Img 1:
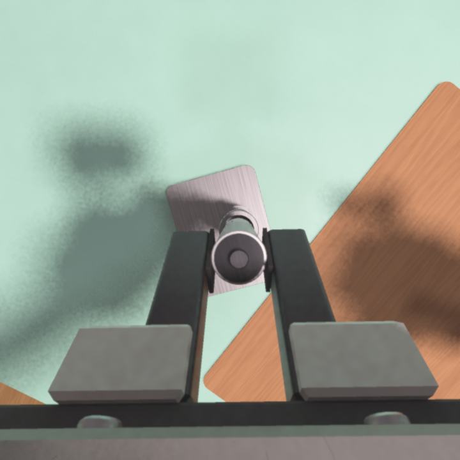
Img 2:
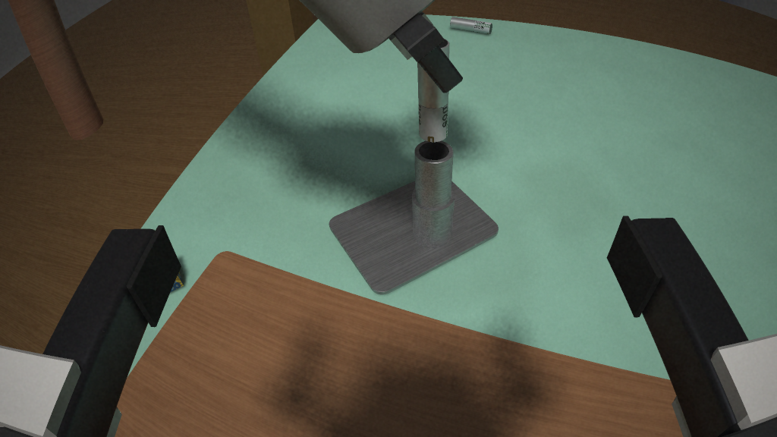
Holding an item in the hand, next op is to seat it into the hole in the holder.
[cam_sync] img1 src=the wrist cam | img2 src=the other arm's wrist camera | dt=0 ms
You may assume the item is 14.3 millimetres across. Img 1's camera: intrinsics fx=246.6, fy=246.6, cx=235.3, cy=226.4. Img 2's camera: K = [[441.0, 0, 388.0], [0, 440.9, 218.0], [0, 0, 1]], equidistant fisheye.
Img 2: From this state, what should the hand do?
It's lined up and straight, so push it straight in.

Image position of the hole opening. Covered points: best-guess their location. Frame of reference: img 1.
(238, 230)

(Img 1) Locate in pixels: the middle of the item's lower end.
(238, 233)

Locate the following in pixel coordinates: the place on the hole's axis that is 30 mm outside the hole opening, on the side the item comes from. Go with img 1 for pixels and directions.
(239, 239)

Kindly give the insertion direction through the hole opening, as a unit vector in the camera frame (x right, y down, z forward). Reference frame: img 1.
[0.01, -0.09, 1.00]

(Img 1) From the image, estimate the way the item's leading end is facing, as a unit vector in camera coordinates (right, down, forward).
[0.01, -0.10, 1.00]

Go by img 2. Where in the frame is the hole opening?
(433, 150)

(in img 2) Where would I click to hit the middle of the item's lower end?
(433, 134)

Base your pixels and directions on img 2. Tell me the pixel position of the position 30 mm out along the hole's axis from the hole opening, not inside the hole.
(434, 100)

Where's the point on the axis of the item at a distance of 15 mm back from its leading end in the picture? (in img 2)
(433, 109)

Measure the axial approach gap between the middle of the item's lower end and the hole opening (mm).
10.3 mm

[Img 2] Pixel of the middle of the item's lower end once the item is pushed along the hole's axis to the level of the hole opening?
(433, 150)

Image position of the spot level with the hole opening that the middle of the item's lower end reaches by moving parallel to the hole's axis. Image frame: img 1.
(238, 231)
